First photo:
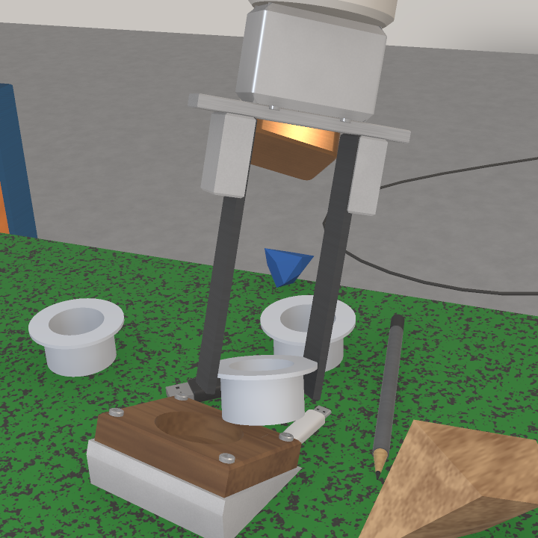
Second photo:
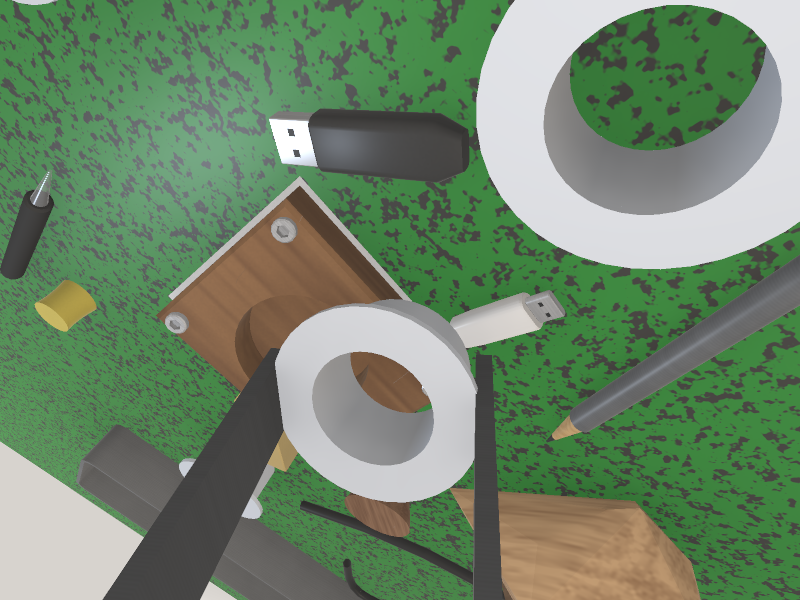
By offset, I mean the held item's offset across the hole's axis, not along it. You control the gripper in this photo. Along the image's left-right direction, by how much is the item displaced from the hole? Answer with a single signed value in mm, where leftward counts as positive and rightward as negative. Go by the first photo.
-27.9 mm
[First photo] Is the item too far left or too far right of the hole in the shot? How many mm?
Right, 27.9 mm
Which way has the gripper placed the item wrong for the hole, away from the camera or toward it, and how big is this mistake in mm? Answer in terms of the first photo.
Away from the camera, 13.2 mm.
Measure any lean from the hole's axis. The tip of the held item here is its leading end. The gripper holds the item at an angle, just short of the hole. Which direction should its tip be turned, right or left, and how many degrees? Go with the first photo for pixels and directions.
Left, 12 degrees
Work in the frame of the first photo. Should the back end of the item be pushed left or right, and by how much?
Right, 12°
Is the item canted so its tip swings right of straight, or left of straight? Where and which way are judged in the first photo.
Right
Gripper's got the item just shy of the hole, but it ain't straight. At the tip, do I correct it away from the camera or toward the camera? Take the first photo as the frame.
Away
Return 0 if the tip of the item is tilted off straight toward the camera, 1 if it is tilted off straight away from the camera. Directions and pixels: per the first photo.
0
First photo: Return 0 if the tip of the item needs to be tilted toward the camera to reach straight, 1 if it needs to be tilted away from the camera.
1
